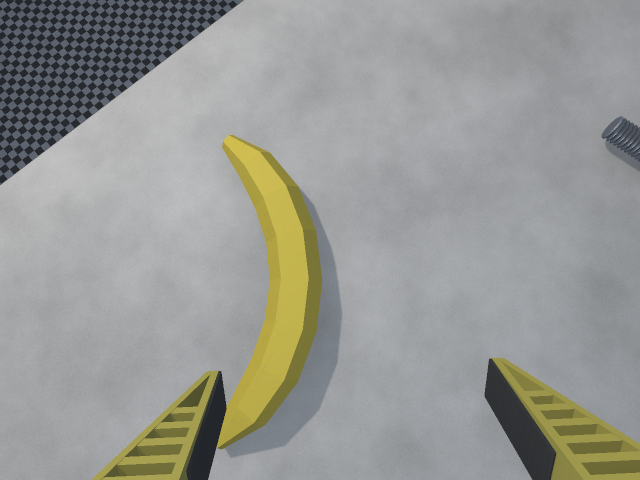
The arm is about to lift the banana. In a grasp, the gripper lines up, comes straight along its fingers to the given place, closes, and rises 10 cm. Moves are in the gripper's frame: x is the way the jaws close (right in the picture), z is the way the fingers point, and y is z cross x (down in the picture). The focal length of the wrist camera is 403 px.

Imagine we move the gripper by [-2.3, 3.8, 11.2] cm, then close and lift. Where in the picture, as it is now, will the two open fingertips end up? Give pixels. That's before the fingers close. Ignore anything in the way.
[230, 311] and [361, 305]

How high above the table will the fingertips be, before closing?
0.9 cm

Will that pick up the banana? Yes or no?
Yes

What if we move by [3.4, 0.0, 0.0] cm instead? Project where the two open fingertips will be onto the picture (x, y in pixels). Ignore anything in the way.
[341, 384] and [601, 372]

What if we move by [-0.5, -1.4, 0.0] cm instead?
[202, 351] and [475, 338]

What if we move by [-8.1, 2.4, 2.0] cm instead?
[14, 415] and [231, 405]

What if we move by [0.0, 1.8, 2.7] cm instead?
[244, 377] and [450, 368]

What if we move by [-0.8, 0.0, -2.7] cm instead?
[166, 473] and [501, 457]

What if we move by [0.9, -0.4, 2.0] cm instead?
[262, 338] and [491, 328]

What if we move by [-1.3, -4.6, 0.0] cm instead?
[152, 242] and [456, 229]
